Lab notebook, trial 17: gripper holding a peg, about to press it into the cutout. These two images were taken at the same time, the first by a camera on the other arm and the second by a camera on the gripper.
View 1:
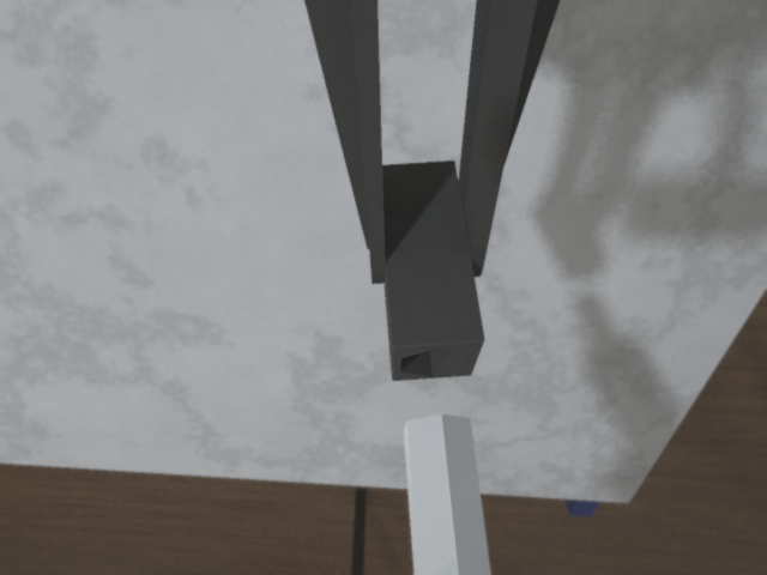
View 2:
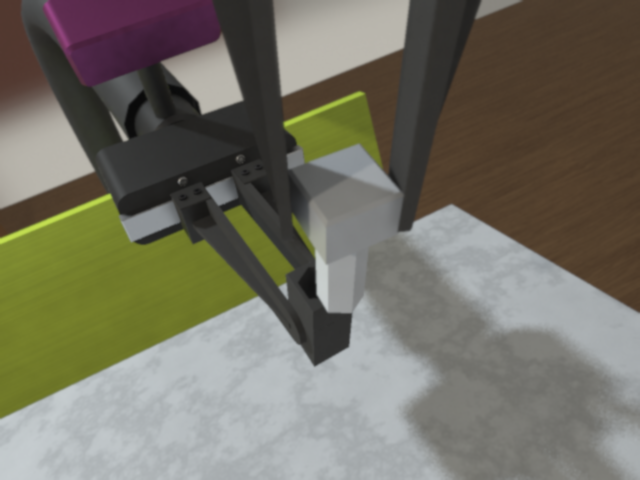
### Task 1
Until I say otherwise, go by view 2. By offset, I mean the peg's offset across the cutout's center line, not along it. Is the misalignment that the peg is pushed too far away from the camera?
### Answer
No
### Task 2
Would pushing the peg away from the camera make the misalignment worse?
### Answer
No
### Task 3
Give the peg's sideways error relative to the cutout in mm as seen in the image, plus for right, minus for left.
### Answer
+7.4 mm
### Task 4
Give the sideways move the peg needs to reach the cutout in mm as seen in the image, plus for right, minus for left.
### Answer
-7.4 mm
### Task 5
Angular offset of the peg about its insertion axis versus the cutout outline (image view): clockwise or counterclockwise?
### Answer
clockwise
